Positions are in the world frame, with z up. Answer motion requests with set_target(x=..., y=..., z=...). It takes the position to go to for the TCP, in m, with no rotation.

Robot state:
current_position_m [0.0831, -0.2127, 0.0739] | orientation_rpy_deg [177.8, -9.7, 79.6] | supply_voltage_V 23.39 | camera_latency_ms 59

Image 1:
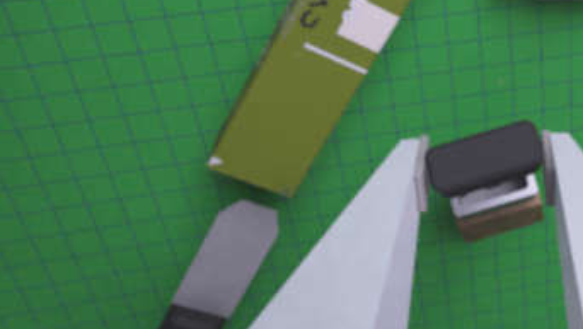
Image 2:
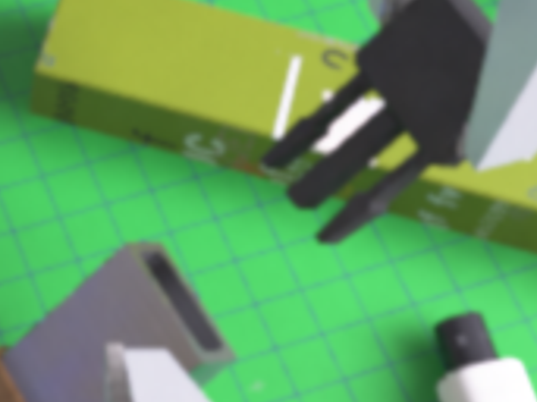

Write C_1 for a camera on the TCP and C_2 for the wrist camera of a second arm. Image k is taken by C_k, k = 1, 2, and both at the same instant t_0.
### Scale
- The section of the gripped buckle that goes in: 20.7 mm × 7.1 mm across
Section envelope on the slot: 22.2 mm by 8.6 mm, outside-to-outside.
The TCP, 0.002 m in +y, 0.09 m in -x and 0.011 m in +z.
set_target(x=-0.0069, y=-0.2107, z=0.0849)
